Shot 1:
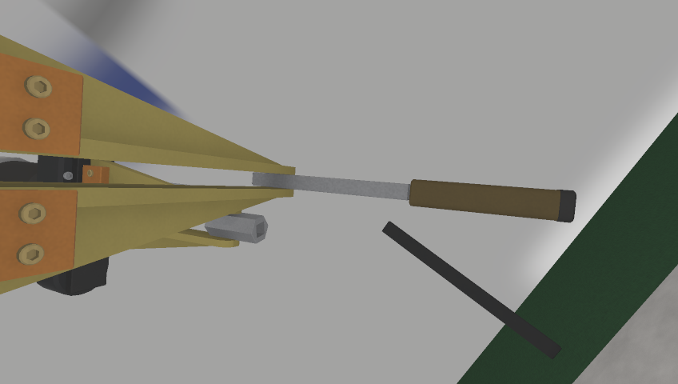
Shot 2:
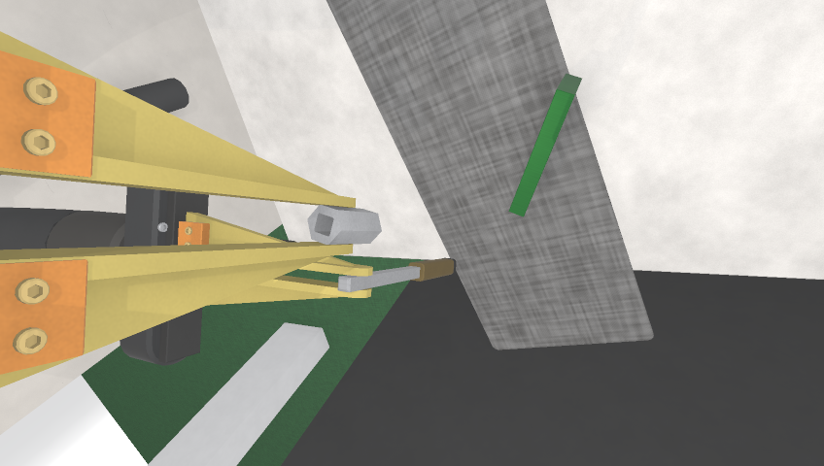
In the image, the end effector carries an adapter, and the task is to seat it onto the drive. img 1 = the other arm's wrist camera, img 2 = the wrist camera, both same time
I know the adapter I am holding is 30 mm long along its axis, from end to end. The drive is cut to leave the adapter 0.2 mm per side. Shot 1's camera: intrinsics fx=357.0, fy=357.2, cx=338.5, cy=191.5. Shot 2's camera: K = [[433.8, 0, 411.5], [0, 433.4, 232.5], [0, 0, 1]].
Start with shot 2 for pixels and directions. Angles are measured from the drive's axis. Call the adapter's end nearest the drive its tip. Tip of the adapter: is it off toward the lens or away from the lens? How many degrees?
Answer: Away from the lens, 2°

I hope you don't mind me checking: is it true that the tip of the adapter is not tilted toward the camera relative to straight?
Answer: Yes

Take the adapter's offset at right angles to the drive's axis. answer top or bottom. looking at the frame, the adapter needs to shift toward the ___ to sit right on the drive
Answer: bottom

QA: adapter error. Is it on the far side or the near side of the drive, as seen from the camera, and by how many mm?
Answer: Near side, 16 mm

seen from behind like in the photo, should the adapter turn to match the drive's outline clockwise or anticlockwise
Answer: anticlockwise

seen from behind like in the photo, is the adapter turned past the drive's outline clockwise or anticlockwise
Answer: clockwise

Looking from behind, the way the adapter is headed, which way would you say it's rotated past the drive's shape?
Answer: Clockwise.
